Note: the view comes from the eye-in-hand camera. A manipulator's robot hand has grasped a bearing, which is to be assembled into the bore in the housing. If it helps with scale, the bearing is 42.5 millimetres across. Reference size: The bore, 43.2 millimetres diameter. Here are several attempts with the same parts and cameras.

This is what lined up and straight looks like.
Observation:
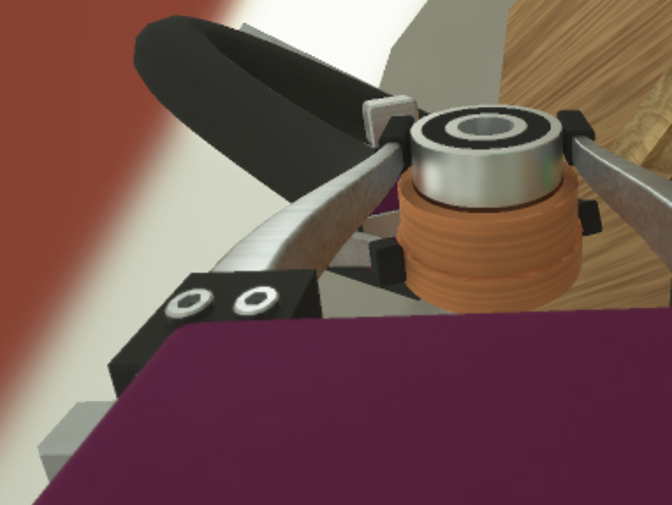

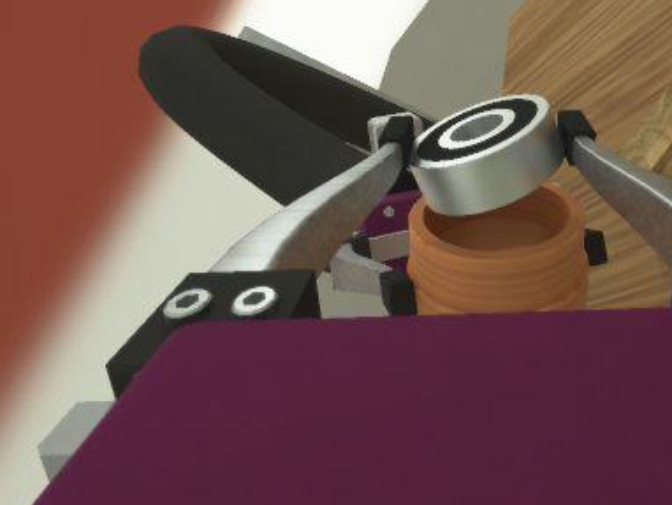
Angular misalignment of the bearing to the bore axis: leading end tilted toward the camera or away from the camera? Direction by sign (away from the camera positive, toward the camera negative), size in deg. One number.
2.0
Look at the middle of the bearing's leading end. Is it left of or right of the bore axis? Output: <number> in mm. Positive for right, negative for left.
-0.3
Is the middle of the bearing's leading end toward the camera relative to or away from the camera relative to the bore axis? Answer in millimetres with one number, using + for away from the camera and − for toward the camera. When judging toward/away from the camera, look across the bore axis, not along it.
0.0
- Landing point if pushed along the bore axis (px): (495, 210)

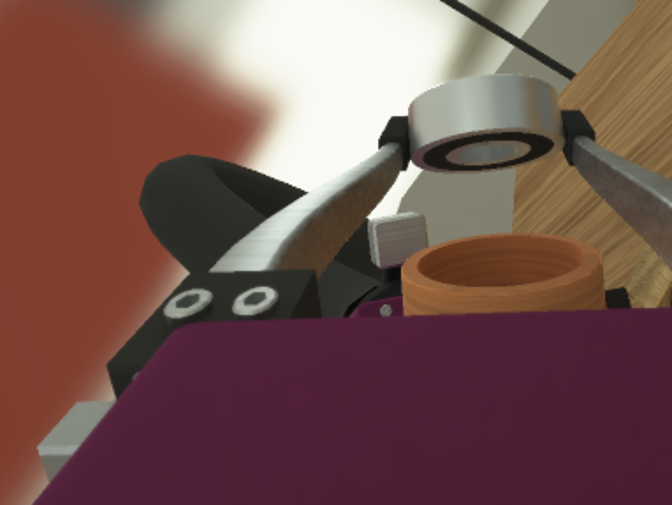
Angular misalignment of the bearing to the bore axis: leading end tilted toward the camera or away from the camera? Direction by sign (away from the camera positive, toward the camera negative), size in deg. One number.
-20.5
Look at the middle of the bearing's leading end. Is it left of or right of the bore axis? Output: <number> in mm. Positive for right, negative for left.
-1.3
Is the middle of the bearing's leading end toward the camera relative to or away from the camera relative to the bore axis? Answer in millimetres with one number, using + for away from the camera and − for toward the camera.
7.2
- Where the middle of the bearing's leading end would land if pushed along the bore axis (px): (495, 249)

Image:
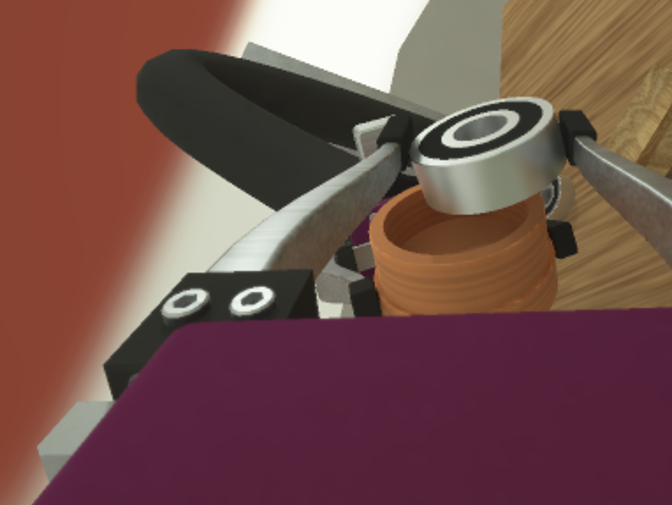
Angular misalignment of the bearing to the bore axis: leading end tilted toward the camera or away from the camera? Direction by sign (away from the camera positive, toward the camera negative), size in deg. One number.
0.7
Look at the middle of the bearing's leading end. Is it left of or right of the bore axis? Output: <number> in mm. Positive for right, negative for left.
12.5
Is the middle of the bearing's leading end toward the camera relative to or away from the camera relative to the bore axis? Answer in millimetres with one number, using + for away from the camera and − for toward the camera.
0.6
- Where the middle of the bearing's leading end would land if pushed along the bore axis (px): (498, 203)

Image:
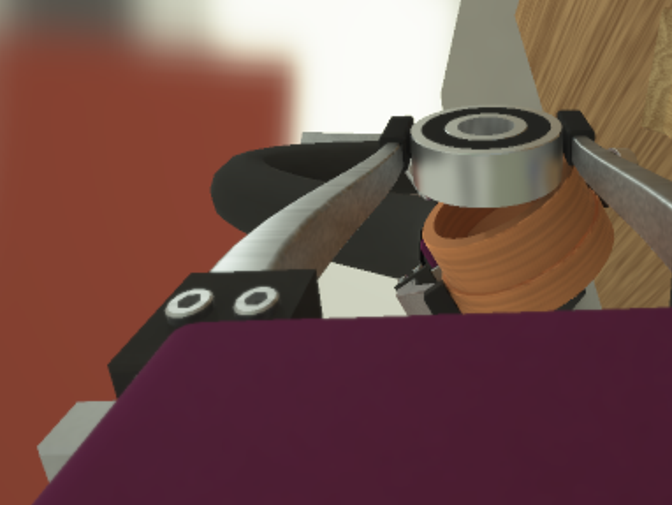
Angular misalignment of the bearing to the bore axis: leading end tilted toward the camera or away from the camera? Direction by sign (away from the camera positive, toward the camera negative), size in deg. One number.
7.0
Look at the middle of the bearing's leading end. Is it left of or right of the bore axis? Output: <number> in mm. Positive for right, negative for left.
0.8
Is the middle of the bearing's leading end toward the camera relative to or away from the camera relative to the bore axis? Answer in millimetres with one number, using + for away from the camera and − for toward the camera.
-7.1
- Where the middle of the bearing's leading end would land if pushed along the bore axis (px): (502, 199)

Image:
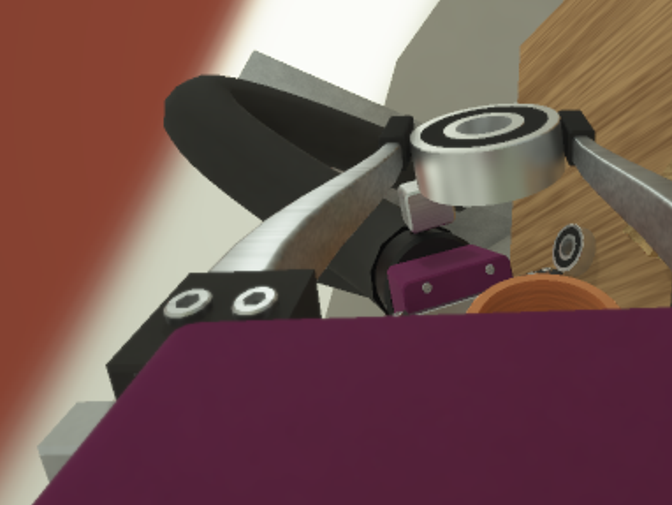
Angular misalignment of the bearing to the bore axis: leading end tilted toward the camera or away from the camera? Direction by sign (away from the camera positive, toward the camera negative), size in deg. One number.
-1.0
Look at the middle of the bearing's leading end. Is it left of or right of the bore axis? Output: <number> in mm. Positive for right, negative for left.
-13.0
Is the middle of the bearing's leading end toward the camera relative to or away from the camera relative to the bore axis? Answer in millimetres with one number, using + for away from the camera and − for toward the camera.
-0.9
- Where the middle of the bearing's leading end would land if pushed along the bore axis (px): (502, 325)

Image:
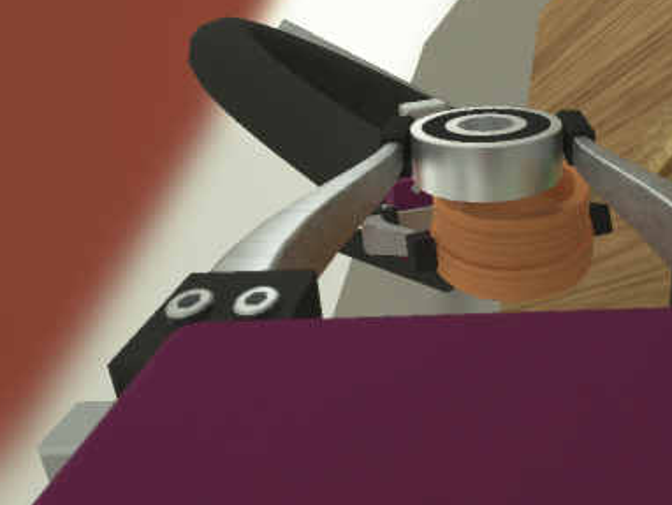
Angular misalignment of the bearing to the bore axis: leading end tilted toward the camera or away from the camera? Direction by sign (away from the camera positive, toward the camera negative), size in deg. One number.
-3.8
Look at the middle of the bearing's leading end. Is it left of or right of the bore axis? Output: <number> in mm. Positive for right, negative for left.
-6.8
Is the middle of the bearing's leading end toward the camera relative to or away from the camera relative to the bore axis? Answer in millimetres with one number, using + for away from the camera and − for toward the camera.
-19.1
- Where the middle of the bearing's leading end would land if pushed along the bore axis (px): (488, 209)

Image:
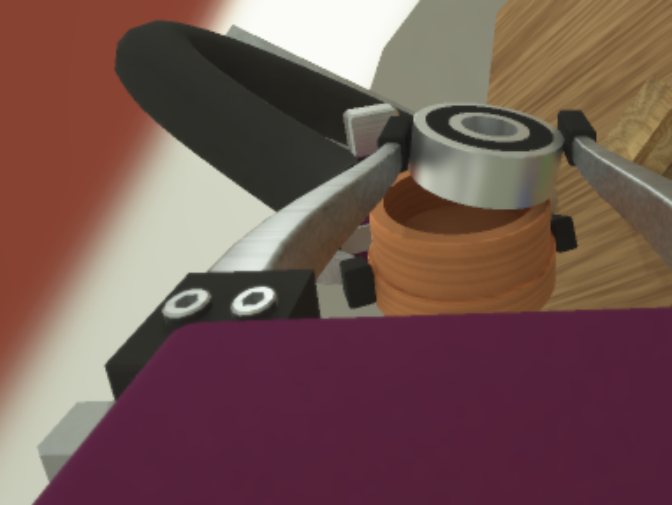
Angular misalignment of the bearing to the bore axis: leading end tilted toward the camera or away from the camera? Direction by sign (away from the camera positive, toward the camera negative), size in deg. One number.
0.6
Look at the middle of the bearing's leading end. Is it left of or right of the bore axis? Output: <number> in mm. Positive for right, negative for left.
6.6
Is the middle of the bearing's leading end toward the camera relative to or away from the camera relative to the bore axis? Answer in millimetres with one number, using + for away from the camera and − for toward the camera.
2.9
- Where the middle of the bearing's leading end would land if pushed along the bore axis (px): (482, 188)
